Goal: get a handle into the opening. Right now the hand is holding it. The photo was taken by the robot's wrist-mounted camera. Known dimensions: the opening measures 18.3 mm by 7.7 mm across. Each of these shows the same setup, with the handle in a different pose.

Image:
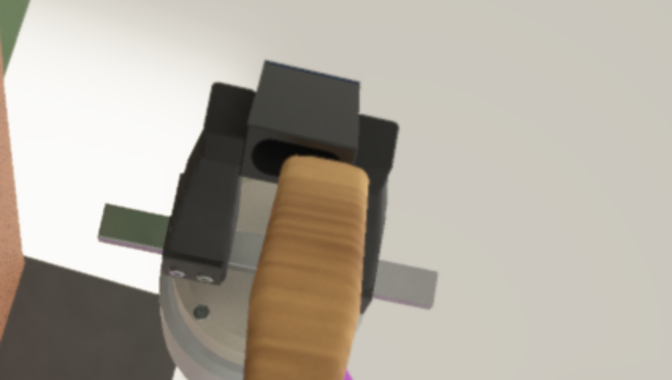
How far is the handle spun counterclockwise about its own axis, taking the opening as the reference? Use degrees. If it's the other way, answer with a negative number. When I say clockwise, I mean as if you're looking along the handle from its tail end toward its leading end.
2.4
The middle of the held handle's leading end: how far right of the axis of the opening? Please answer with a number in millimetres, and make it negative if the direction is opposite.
6
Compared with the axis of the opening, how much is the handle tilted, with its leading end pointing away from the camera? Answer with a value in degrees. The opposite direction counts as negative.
2.2
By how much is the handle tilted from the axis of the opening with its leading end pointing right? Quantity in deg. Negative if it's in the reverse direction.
1.5
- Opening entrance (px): (297, 163)
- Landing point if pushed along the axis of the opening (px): (326, 165)

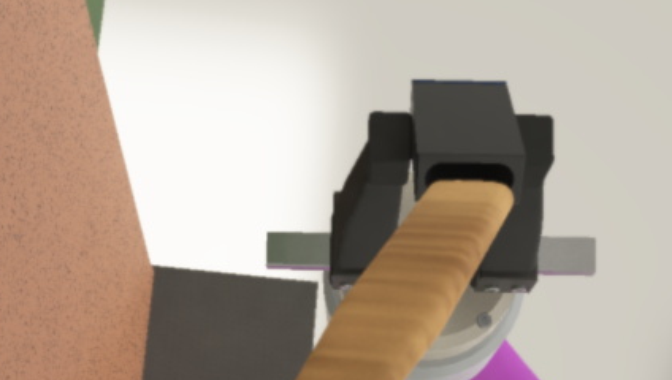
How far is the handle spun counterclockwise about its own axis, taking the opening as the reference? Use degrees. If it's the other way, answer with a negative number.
6.8
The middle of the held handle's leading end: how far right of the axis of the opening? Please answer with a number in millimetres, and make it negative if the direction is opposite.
1
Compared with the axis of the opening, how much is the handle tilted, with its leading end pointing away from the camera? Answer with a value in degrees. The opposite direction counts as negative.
10.4
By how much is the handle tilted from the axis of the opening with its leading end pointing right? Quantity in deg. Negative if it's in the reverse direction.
16.3
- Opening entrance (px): (469, 179)
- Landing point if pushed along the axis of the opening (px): (470, 162)
